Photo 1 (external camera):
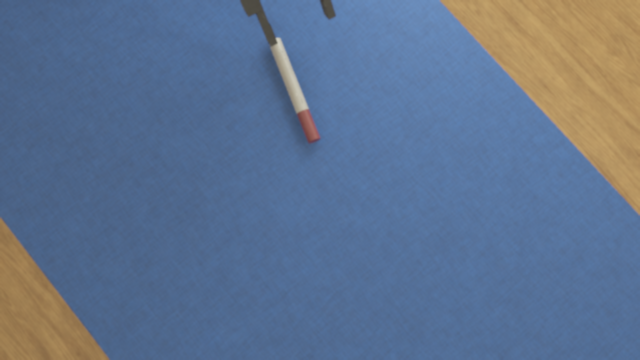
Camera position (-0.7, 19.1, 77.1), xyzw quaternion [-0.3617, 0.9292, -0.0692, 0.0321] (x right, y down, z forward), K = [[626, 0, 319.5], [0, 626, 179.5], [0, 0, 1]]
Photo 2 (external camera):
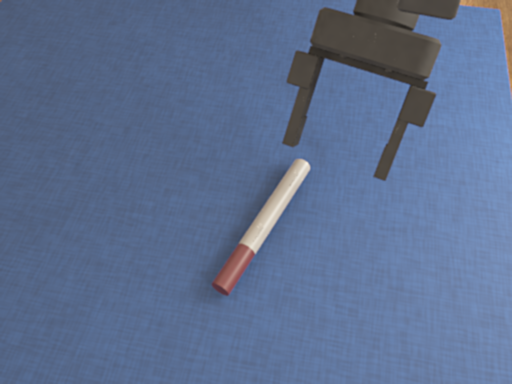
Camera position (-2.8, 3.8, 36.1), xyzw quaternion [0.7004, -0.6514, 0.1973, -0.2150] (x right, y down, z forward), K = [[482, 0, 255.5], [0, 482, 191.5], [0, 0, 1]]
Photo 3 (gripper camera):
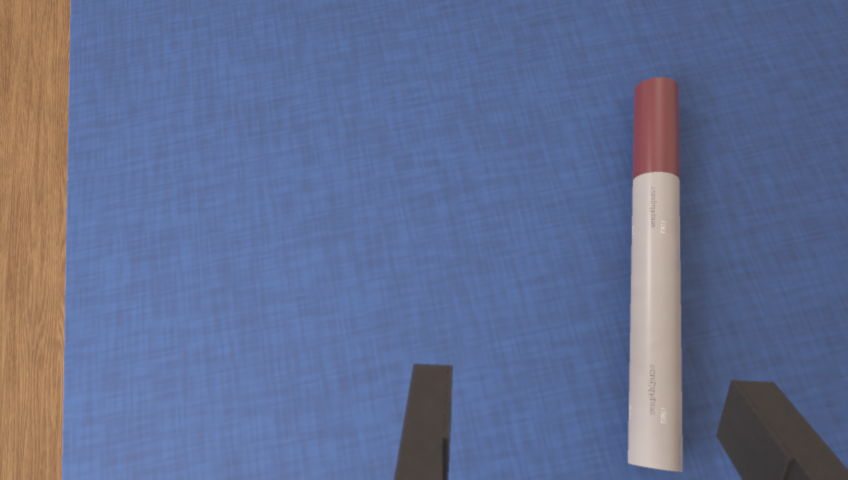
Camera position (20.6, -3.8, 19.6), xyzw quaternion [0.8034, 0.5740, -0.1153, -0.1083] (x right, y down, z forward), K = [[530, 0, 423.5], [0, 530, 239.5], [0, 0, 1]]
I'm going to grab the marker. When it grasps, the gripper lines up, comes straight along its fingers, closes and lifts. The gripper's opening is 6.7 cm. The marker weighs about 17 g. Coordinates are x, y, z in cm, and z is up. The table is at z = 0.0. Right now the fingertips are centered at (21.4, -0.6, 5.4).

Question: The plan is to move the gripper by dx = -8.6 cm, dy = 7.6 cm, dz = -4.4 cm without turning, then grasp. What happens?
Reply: It's held firmly, and lifts cleanly.

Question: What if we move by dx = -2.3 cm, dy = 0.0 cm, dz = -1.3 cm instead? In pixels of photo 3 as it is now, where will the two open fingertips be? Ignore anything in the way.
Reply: (427, 318) and (662, 328)

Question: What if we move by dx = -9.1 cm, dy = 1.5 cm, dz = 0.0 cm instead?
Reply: (400, 89) and (620, 92)
